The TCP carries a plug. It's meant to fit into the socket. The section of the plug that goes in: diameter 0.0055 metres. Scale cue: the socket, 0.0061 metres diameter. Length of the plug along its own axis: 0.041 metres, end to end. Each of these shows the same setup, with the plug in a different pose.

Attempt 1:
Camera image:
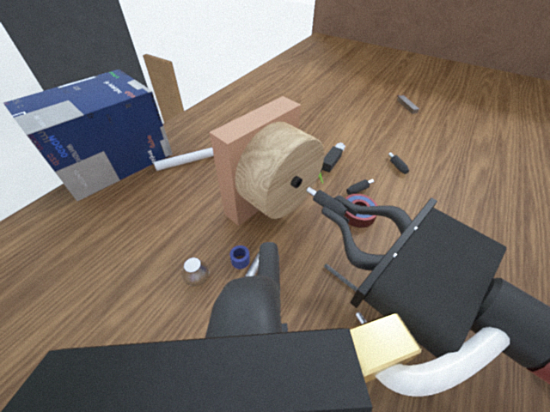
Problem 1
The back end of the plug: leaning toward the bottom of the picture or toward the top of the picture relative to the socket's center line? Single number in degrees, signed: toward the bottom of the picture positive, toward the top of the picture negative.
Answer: 0
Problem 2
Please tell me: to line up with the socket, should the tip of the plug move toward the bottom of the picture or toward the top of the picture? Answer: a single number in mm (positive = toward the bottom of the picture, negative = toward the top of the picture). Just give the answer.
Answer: 0.0
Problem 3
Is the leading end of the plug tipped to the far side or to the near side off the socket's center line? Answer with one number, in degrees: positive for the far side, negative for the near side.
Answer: 0
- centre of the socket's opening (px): (298, 183)
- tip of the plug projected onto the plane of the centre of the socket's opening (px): (298, 183)

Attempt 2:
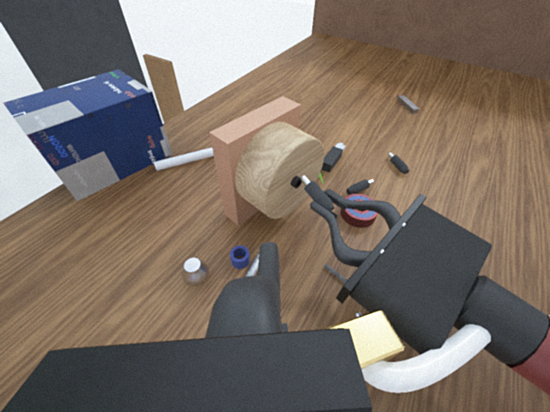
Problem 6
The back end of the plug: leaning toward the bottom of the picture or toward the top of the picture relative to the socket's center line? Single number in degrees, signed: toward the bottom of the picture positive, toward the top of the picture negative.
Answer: 16
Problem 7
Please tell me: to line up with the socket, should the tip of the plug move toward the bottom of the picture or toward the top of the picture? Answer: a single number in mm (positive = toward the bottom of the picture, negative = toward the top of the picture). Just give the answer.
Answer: 6.9
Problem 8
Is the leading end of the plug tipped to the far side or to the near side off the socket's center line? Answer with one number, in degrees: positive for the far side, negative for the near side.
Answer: 0
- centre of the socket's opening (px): (298, 183)
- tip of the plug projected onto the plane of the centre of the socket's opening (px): (299, 175)

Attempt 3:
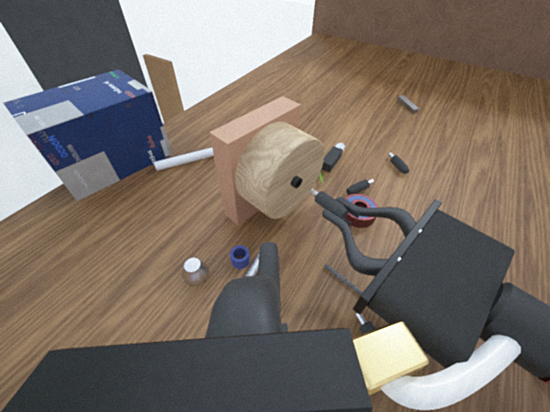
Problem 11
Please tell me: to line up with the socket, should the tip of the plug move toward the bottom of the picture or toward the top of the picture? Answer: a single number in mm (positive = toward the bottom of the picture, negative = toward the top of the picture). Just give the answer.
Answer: 0.6
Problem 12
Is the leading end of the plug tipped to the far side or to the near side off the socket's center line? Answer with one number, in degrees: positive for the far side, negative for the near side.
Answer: 11
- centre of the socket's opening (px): (298, 183)
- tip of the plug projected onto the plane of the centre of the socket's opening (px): (298, 182)

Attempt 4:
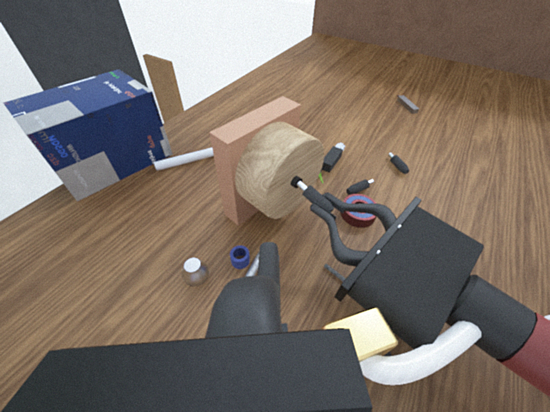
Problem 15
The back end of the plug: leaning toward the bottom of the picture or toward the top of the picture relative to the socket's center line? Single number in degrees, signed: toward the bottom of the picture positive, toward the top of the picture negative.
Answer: 8
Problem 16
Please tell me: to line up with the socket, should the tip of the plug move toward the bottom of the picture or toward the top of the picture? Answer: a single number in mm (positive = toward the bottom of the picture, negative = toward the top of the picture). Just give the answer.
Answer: 0.4
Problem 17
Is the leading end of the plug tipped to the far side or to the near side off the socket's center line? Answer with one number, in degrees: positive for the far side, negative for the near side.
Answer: -8
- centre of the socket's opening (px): (298, 183)
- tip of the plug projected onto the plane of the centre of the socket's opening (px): (297, 182)

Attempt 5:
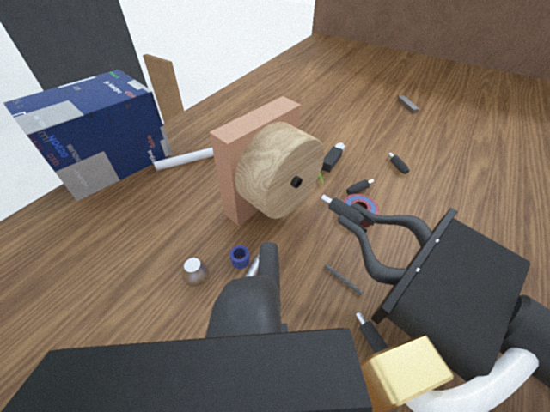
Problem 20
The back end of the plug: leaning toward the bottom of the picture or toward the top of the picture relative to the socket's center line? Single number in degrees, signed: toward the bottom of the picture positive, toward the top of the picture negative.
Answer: 0
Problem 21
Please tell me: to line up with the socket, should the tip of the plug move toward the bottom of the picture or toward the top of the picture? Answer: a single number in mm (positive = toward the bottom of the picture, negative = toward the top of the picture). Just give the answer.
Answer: 1.4
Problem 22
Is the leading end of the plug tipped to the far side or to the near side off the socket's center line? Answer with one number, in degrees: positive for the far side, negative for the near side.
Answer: 0
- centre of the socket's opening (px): (298, 183)
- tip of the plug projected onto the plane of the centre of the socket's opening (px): (298, 181)

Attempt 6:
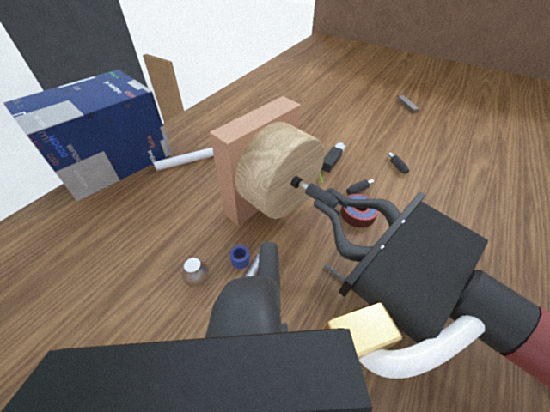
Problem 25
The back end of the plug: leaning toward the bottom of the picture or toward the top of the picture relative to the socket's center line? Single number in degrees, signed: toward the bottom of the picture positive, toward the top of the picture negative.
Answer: -2
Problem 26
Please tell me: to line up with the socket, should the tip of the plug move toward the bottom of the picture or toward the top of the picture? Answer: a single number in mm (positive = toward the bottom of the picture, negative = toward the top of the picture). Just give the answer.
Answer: 0.9
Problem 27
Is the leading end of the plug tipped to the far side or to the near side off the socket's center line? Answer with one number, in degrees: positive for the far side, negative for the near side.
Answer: -2
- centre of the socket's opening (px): (298, 183)
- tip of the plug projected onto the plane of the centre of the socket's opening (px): (299, 182)
